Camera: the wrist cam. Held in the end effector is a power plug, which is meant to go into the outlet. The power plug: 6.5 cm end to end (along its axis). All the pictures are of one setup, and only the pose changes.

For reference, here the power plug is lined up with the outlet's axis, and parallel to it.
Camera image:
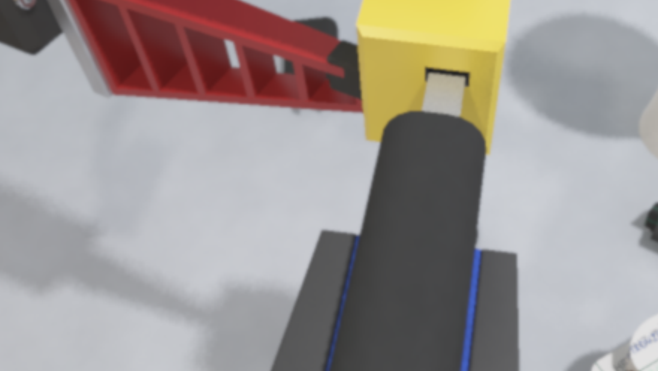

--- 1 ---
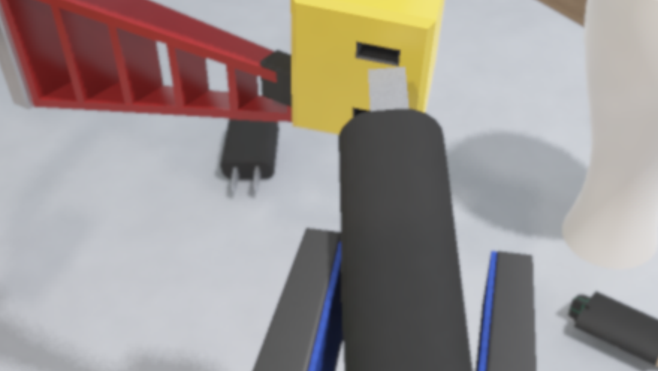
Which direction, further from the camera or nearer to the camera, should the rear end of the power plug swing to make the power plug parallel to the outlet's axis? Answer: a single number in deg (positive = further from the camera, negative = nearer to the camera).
-10

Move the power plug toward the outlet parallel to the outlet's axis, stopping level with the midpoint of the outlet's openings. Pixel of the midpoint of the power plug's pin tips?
(392, 90)

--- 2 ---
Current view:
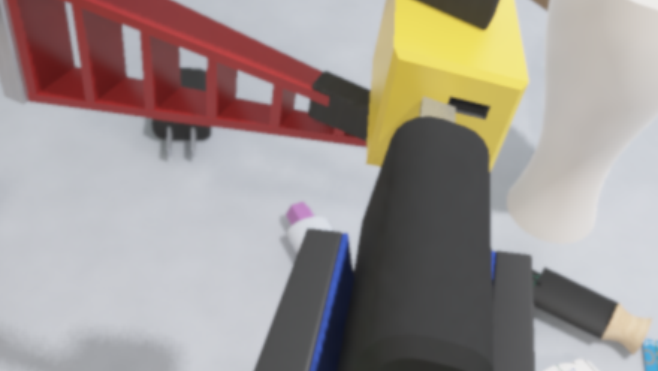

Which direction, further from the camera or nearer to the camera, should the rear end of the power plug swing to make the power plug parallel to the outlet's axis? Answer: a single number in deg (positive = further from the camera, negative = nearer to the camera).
2

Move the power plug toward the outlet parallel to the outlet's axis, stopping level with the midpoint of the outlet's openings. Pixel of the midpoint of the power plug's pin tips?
(426, 130)

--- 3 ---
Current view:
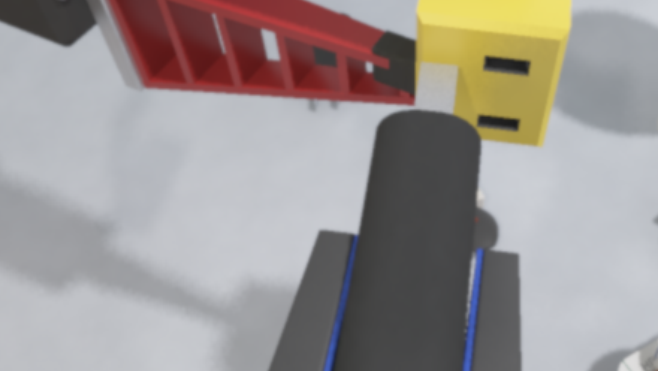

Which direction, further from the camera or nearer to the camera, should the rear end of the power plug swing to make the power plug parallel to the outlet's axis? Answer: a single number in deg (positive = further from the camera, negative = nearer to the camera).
-4

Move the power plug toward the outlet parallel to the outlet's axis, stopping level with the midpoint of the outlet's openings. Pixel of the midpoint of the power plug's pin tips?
(439, 91)

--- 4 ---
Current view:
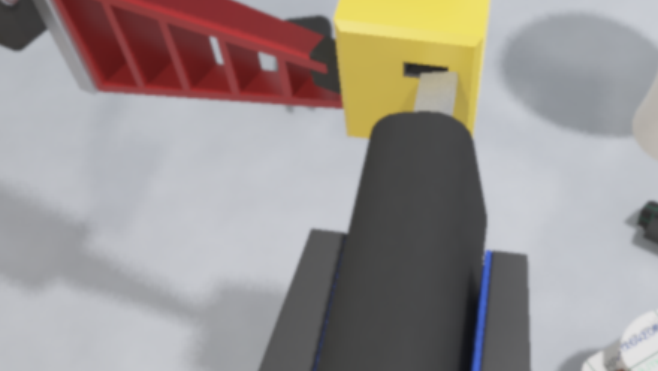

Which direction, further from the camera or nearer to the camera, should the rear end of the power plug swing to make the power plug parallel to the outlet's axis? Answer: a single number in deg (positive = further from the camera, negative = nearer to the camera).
-1

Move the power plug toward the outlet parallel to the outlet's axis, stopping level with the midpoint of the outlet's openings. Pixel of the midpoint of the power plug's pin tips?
(445, 102)

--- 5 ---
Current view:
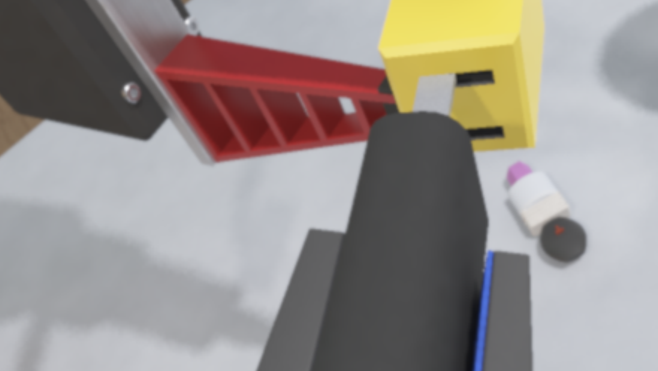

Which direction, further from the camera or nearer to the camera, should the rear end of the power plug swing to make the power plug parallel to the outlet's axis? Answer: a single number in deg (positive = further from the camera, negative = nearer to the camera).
0

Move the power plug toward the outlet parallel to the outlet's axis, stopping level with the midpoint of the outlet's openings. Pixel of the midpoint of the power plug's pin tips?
(447, 96)

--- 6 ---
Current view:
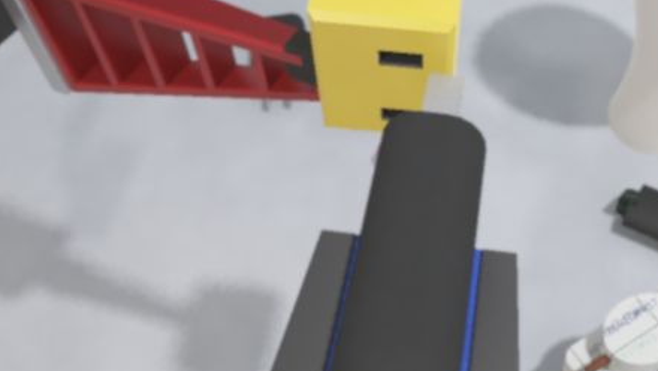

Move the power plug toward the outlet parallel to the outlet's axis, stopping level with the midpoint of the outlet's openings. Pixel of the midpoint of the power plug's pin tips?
(446, 95)

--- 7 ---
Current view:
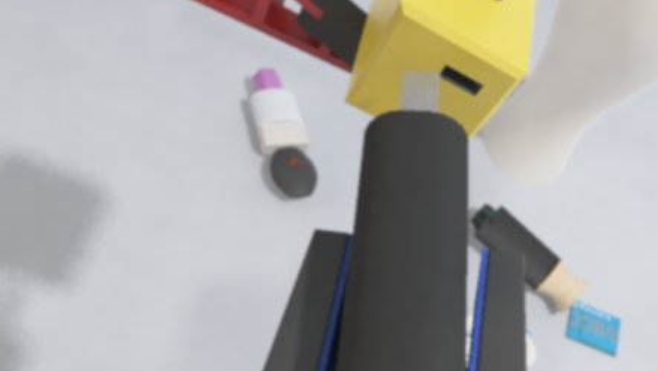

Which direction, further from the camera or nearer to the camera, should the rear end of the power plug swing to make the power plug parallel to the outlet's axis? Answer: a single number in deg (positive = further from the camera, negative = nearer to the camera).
2

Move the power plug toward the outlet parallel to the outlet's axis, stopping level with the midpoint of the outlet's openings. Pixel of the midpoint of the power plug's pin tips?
(423, 92)
